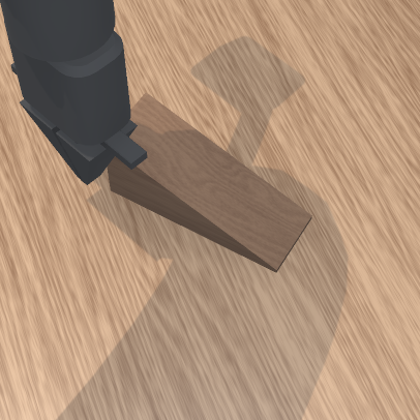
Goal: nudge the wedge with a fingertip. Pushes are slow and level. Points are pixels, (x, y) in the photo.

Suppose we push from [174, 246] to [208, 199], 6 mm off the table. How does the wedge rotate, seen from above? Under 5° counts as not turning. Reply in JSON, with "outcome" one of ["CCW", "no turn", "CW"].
{"outcome": "CCW"}

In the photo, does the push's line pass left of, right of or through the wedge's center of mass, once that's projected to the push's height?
Right of it

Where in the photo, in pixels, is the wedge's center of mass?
[185, 177]

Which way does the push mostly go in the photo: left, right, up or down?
up
